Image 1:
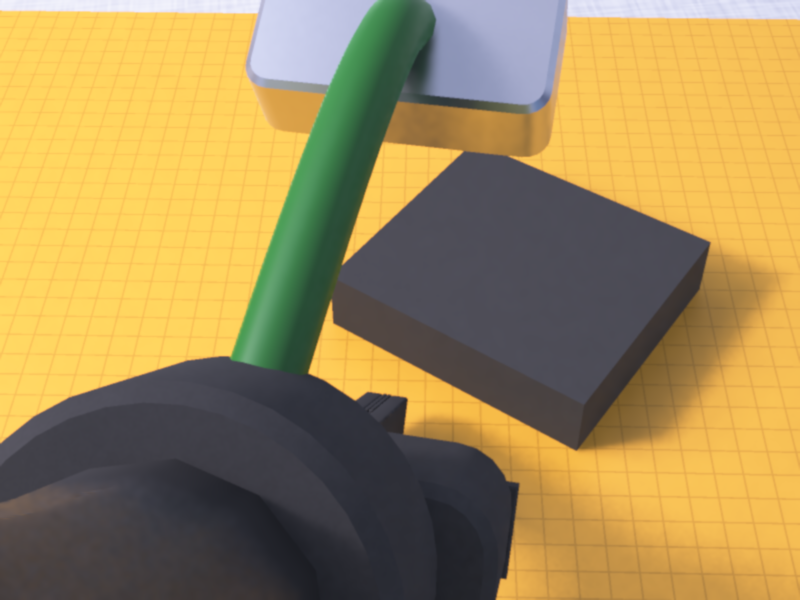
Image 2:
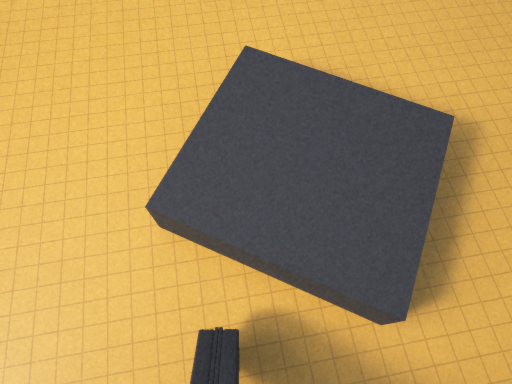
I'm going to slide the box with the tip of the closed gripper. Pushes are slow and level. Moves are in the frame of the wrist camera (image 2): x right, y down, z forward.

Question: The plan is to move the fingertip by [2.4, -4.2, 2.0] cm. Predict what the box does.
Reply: It slides along with almost no turn.

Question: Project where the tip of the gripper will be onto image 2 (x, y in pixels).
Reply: [282, 220]
